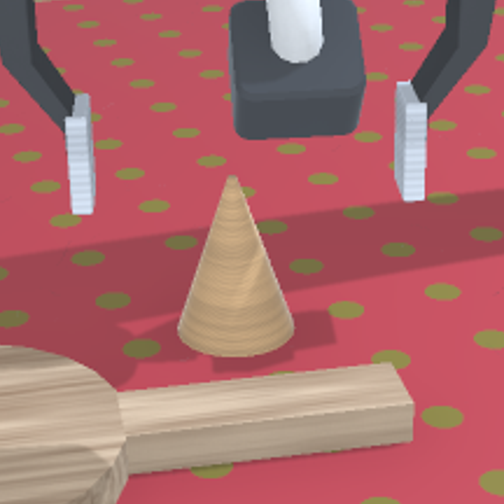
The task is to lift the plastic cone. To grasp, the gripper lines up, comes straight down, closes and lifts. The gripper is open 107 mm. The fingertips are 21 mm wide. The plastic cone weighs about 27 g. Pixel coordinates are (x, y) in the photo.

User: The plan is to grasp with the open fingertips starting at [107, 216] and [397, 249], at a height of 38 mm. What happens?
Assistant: It's held firmly, and lifts cleanly.
